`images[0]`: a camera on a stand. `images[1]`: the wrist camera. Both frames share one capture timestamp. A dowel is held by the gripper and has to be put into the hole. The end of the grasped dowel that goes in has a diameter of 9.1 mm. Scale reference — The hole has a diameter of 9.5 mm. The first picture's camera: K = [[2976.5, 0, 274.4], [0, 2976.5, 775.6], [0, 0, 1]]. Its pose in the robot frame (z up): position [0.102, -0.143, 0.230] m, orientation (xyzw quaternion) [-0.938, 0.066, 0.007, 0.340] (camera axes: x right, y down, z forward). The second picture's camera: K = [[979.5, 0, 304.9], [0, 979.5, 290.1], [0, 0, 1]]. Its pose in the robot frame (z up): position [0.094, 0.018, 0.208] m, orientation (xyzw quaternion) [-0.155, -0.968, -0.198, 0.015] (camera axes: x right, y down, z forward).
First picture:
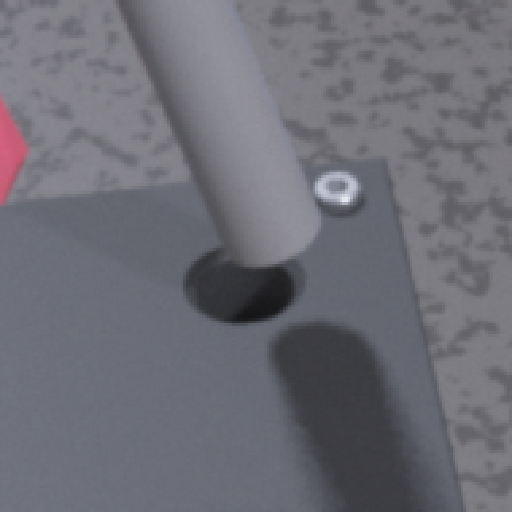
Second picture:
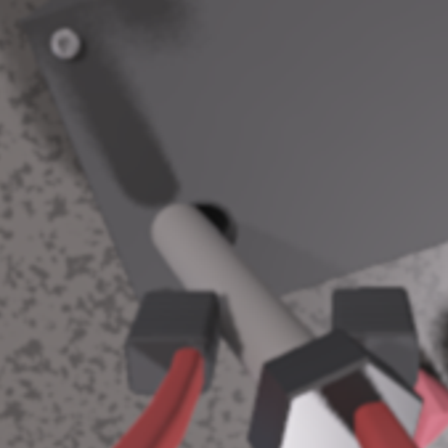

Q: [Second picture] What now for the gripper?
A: Swing the dowel's rear end 16° left, pivoting on its tip. Shift the dowel 4.2 mm right and 3.0 mm to the far side. Then guide it straight in.
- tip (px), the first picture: (272, 233)
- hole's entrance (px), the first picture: (244, 282)
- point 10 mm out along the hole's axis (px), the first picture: (237, 198)
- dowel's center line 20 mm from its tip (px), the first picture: (196, 54)
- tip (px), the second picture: (179, 230)
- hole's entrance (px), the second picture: (204, 231)
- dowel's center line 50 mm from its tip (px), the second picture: (283, 357)
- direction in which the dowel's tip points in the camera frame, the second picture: [-0.36, -0.35, 0.86]
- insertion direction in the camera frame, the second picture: [-0.09, -0.38, 0.92]
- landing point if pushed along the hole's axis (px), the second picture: (180, 213)
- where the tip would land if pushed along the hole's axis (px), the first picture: (278, 310)
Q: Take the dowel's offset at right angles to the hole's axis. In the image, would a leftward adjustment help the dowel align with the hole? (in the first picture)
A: Yes
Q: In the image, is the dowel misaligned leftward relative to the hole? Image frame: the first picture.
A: No
